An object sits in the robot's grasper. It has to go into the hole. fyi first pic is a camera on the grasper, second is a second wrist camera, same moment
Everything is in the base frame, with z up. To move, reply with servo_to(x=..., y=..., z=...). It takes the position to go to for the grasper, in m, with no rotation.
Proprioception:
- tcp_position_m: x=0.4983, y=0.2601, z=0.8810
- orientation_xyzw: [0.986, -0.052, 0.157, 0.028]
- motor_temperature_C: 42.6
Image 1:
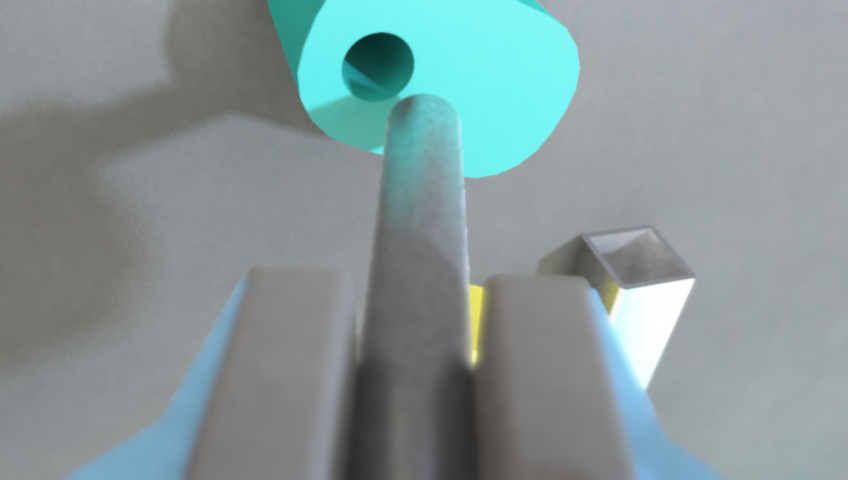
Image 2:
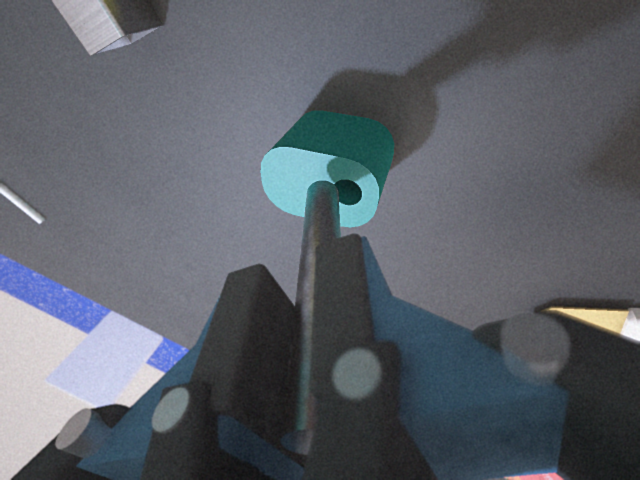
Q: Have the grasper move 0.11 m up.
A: servo_to(x=0.4983, y=0.2601, z=0.9910)
